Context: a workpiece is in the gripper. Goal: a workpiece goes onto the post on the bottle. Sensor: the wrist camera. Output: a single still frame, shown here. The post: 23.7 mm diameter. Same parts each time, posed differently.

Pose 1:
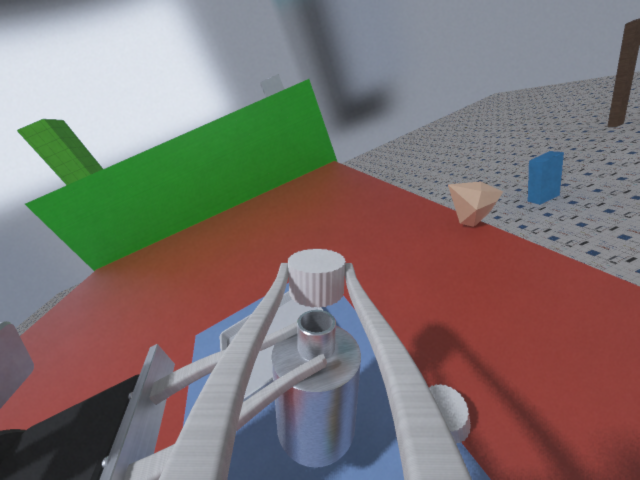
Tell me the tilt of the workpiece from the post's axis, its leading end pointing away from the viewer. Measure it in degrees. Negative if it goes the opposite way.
0
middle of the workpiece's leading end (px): (316, 291)
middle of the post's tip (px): (316, 321)
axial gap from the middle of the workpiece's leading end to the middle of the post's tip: 21.0 mm

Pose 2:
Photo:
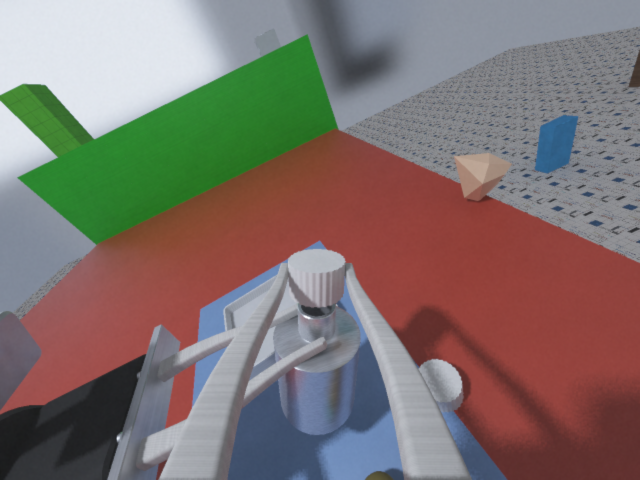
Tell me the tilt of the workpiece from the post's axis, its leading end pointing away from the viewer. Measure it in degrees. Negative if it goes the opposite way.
-7
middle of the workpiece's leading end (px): (316, 291)
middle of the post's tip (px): (316, 304)
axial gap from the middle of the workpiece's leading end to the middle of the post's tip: 12.4 mm

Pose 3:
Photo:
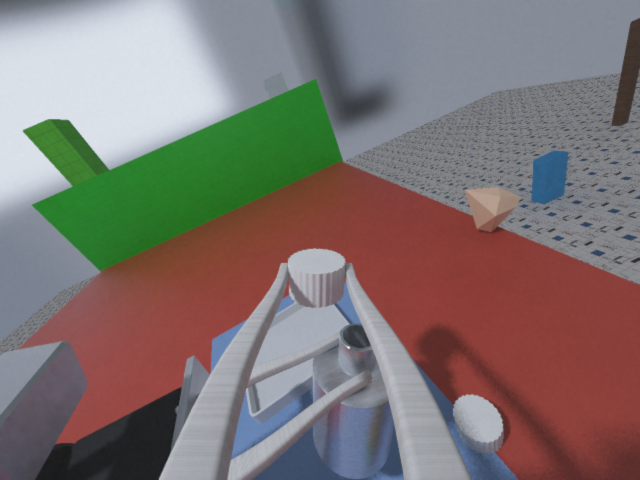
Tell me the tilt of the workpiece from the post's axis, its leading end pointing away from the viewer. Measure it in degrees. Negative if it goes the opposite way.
1
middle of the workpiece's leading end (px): (316, 291)
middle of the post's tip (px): (358, 335)
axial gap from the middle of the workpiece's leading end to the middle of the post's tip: 30.1 mm

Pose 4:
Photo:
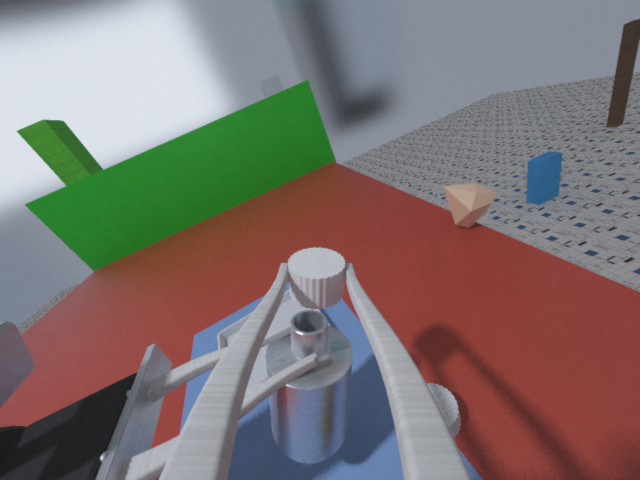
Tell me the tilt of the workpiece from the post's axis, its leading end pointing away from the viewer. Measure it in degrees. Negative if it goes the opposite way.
8
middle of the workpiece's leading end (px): (316, 290)
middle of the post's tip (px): (309, 321)
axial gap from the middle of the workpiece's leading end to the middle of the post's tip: 23.3 mm

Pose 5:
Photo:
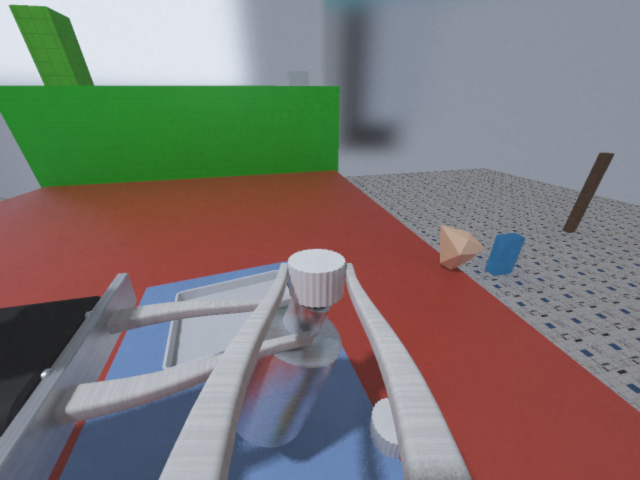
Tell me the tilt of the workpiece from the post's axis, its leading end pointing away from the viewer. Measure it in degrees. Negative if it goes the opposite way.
6
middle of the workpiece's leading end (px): (316, 291)
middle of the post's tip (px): (312, 298)
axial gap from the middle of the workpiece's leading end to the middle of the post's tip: 6.5 mm

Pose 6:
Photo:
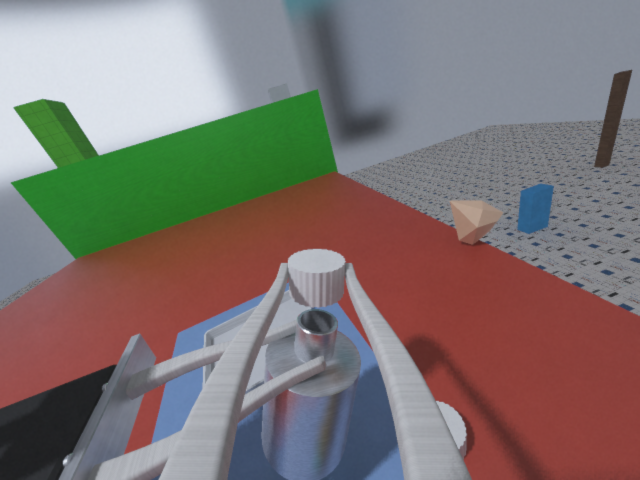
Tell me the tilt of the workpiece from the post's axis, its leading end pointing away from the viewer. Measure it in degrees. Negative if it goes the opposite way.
3
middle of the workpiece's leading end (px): (316, 291)
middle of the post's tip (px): (317, 320)
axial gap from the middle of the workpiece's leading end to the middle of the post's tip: 14.6 mm
